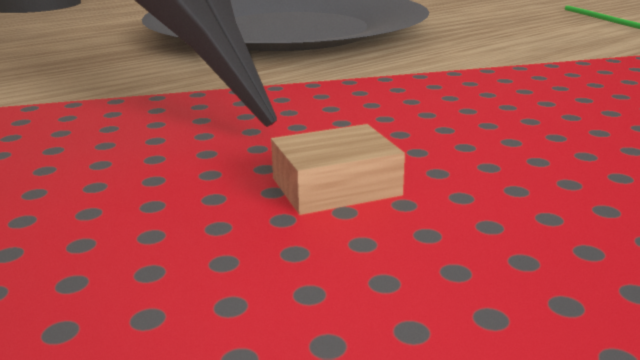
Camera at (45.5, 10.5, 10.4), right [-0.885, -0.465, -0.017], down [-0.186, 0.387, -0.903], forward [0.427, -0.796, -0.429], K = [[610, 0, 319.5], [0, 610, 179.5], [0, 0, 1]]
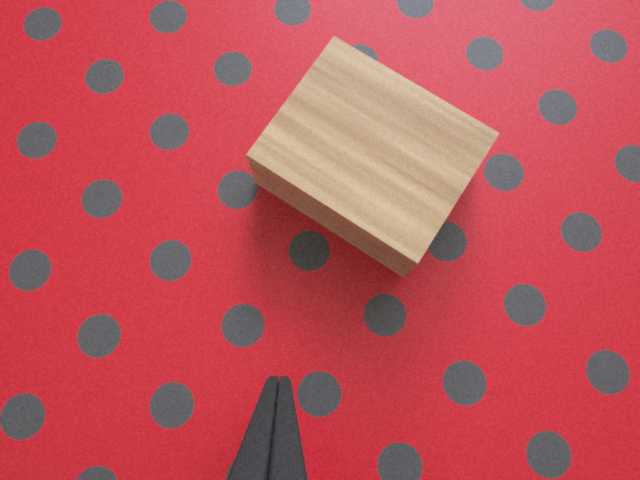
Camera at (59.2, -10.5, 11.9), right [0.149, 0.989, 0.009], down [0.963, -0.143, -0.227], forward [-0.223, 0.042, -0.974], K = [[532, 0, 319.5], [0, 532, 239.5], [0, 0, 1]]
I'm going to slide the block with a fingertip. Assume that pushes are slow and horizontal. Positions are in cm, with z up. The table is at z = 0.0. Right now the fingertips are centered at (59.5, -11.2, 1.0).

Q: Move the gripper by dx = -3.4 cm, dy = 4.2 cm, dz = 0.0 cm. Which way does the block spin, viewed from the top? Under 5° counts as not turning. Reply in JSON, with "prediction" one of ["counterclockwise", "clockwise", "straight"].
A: {"prediction": "counterclockwise"}
